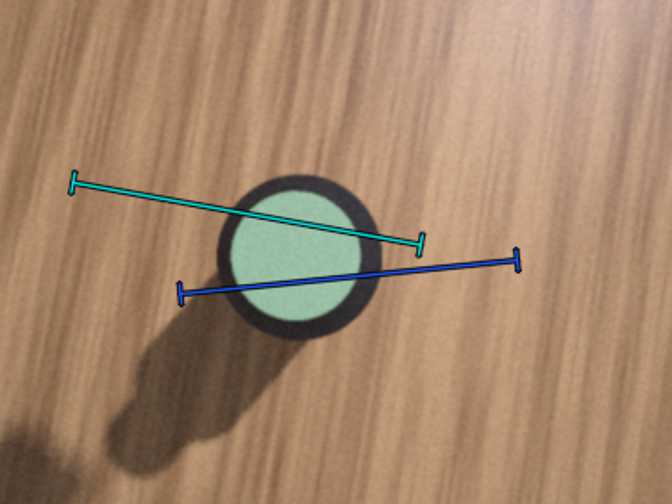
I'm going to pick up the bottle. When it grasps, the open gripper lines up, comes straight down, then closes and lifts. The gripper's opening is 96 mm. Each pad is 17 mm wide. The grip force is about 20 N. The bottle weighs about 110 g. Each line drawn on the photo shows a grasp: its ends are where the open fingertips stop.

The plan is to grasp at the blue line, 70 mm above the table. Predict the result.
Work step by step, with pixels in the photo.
Open fingertips: [180, 293] and [517, 260]
Way in: clear.
The fingers overlap it by 38 mm from their tips.
Width at the pads: 46 mm
Once gripped, the pads press on it head-on.
Weight: about 110 g
Center of mass: [301, 257], 7 mm horizontally from the middle of where it's gripped
The pads can hold that.
Answer: It's held firmly, and lifts cleanly.
